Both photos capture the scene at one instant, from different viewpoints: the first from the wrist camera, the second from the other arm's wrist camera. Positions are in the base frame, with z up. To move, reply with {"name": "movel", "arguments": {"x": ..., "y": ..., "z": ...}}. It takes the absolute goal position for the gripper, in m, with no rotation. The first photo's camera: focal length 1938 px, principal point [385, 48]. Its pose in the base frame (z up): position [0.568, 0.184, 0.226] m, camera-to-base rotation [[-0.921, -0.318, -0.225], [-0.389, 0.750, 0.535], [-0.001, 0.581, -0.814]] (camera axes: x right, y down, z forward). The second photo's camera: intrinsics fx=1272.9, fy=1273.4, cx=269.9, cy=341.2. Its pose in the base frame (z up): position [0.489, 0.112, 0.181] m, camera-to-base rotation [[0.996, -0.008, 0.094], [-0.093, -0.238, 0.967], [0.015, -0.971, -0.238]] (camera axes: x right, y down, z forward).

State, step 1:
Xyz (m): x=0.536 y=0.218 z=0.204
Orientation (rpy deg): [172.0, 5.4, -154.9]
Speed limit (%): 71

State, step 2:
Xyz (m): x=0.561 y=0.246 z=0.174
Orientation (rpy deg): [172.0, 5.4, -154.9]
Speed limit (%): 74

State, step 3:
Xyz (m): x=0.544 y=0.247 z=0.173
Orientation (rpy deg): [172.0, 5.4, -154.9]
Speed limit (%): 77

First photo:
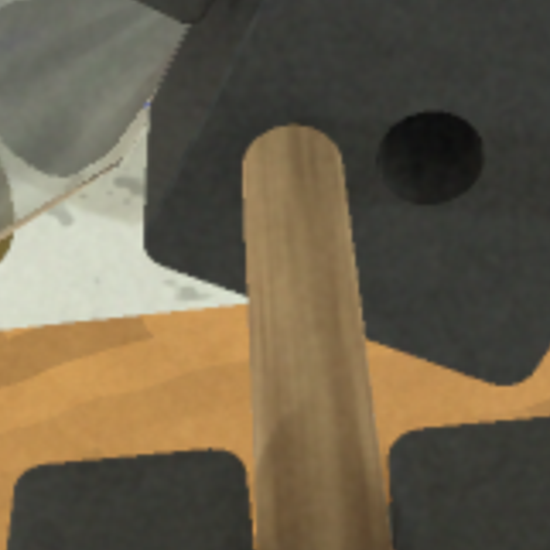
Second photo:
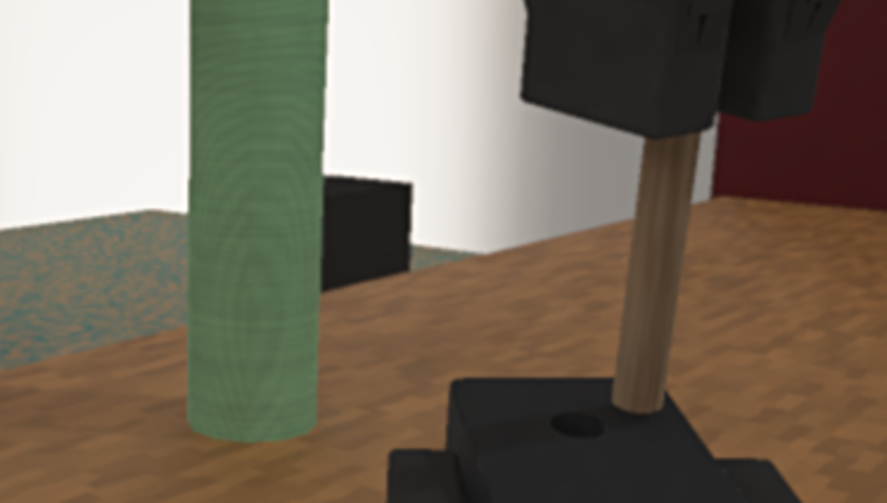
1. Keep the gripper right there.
{"name": "movel", "arguments": {"x": 0.544, "y": 0.247, "z": 0.173}}
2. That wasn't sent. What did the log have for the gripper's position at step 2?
x=0.561 y=0.246 z=0.174
